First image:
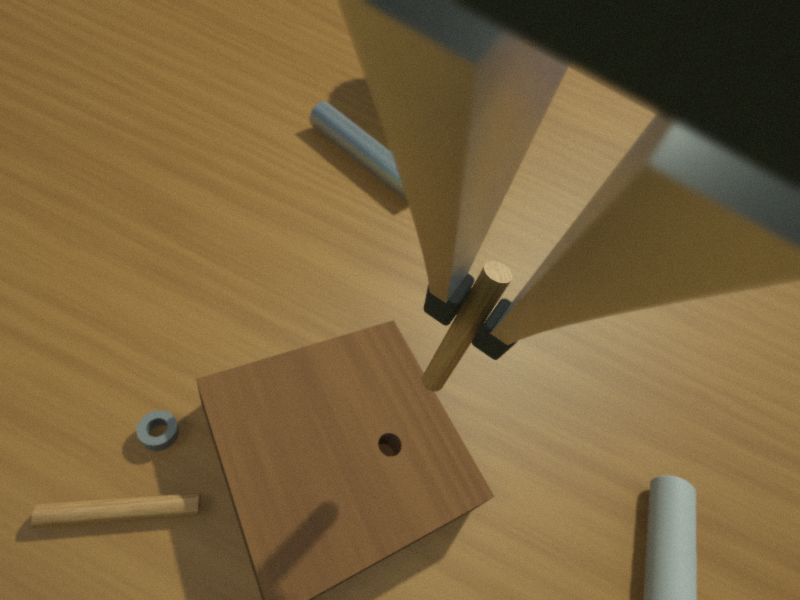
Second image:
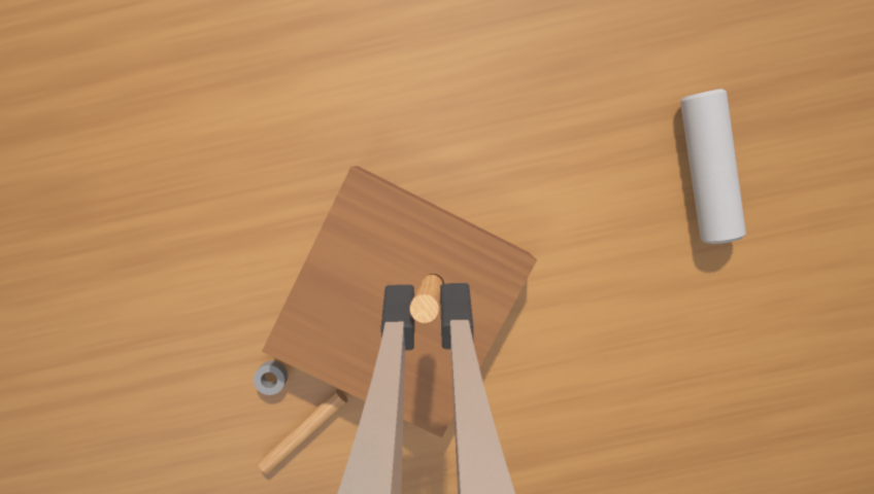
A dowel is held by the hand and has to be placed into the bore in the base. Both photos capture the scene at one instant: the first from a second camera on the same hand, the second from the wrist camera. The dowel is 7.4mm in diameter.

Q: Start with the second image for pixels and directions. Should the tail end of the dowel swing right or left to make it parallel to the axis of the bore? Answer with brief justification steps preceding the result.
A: Leading end at (431, 285)
50 mm back along its center line: (424, 308)
If it were straight, that would be at (430, 322)
The difference has a component of 6.3 px left
At about 3.82 px/mm, that's 6.3 / 3.82 = 1.6 mm
Its tail end leans asin(1.6 / 50) = 2° that way, so its leading end points right
=> right
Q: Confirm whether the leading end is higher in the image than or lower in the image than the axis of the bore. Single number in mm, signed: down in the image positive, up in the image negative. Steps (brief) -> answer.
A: Leading end at (431, 285), bore at (433, 284)
Gap along the axis ≈ 41.1 mm
Pushed straight in, it lands at (432, 265)
Its miss has a component of 18.7 px up in the image
Scale that way ≈ 2.39 px/mm
Offset = 18.7 / 2.39 = 7.8 mm
=> -7.8
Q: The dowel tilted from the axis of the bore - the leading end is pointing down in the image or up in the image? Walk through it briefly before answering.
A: Leading end at (431, 285)
50 mm back along its center line: (424, 308)
If it were straight, that would be at (430, 322)
The difference has a component of 14.2 px up in the image
At about 3.72 px/mm, that's 14.2 / 3.72 = 3.8 mm
Its tail end leans asin(3.8 / 50) = 4° that way, so its leading end points down in the image
=> down
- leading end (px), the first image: (432, 381)
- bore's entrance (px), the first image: (390, 444)
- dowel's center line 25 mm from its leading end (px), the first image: (460, 335)
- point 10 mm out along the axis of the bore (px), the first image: (396, 435)
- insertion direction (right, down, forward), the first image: [-0.23, 0.57, 0.79]
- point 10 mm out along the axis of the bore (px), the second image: (433, 289)
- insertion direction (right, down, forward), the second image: [0.00, -0.14, 0.99]
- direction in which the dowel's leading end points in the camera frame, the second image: [0.03, -0.06, 1.00]
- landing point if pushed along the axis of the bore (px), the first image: (400, 429)
